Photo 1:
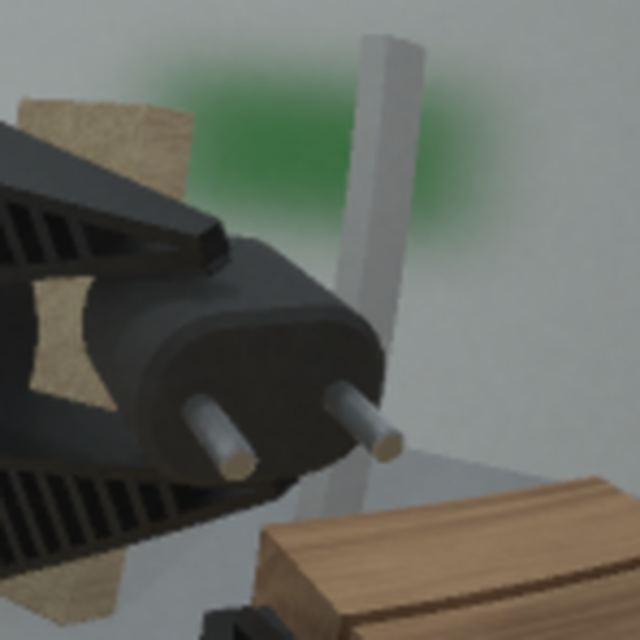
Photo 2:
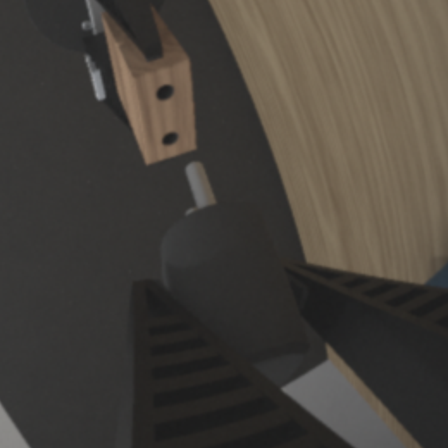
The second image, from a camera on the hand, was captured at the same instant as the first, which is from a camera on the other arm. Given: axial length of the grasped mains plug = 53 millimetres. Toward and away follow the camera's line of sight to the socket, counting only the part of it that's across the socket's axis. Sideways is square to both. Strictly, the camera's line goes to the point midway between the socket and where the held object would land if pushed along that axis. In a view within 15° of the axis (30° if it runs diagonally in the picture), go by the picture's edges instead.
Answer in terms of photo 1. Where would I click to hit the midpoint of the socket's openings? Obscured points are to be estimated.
(425, 583)

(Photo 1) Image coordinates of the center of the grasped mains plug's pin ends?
(317, 456)

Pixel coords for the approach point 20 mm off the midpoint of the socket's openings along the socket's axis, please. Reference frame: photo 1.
(340, 505)

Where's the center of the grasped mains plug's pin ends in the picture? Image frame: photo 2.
(193, 190)

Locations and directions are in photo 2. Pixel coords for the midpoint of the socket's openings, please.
(167, 116)

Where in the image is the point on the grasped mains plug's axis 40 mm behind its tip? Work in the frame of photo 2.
(233, 328)

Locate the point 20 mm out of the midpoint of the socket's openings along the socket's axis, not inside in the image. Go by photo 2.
(189, 161)

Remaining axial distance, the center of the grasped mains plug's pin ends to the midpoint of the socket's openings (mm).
29.1 mm

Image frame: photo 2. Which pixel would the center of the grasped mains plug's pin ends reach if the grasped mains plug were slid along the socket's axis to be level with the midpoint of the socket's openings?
(161, 120)

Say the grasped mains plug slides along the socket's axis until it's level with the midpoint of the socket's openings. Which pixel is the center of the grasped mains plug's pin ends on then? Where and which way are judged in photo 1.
(437, 561)

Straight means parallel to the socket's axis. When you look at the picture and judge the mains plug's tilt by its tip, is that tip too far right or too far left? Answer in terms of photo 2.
The tip is too far right.

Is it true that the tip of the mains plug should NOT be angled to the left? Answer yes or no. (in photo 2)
no

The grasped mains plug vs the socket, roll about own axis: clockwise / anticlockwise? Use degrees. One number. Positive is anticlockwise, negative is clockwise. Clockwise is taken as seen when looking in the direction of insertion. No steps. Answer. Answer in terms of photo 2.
-1

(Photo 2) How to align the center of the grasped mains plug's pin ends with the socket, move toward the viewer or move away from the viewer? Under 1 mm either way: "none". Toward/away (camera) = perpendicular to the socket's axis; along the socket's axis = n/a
none

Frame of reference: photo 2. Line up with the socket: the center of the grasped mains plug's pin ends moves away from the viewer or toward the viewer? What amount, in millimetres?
Toward, 0.2 mm

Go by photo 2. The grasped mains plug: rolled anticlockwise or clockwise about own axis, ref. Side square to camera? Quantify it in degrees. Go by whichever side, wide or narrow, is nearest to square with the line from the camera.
Clockwise, 12°

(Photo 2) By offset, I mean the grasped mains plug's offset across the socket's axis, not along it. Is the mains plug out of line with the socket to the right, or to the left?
left

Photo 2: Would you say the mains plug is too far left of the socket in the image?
Yes

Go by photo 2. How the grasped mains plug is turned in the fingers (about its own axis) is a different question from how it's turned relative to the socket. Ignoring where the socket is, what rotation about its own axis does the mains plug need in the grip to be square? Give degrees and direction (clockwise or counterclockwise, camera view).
20° clockwise

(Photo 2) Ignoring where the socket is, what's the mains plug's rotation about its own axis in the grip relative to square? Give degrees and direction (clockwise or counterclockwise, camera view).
20° counterclockwise
